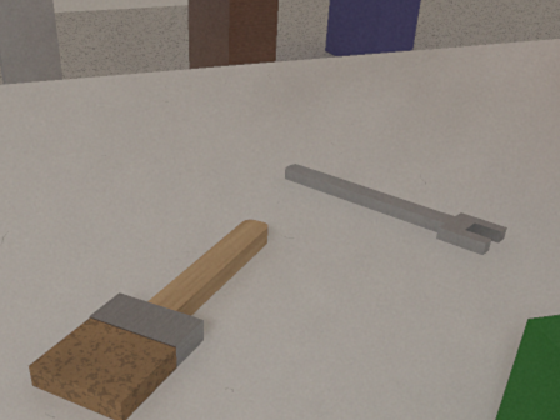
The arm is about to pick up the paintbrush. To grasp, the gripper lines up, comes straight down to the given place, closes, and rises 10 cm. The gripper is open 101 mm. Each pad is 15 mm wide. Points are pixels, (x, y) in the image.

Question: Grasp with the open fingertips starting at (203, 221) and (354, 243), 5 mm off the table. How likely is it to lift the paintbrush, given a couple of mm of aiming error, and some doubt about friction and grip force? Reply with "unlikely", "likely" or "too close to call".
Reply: too close to call
